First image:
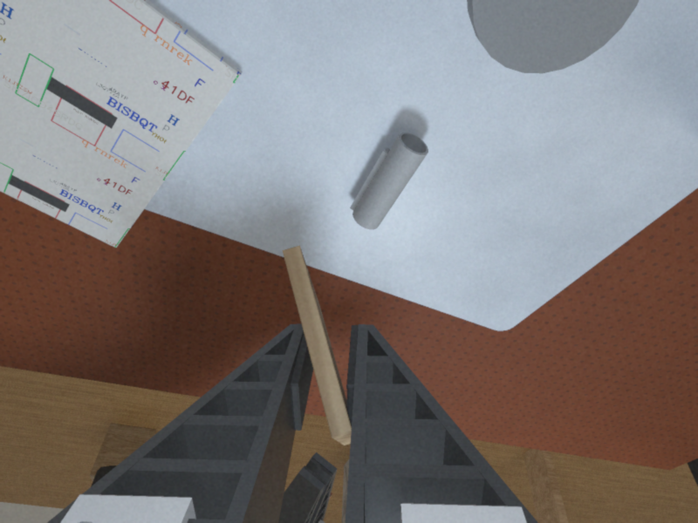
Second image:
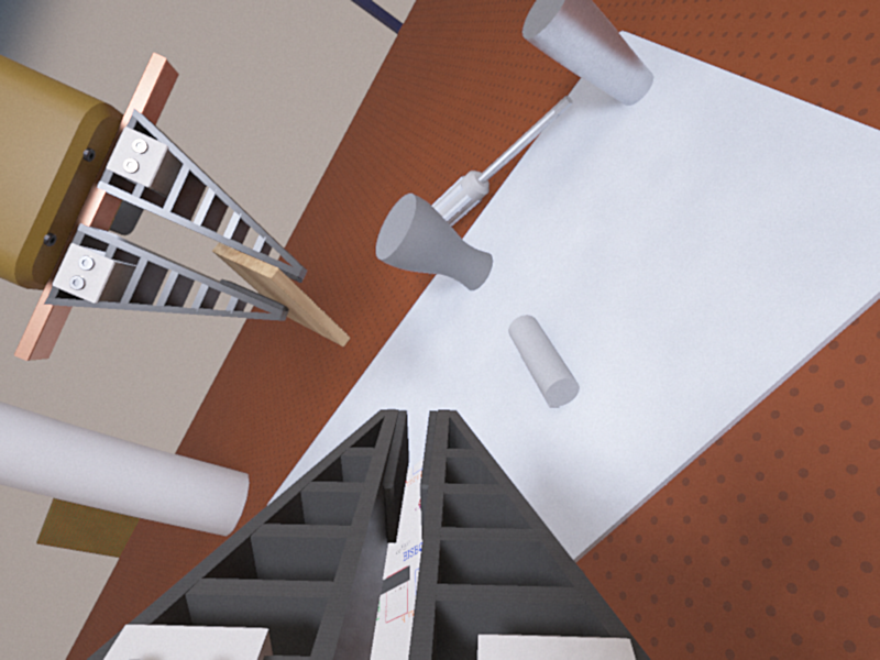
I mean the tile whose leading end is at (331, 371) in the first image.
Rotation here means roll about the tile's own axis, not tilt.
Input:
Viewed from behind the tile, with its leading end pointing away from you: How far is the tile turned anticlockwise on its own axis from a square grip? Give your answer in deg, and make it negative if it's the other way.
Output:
18
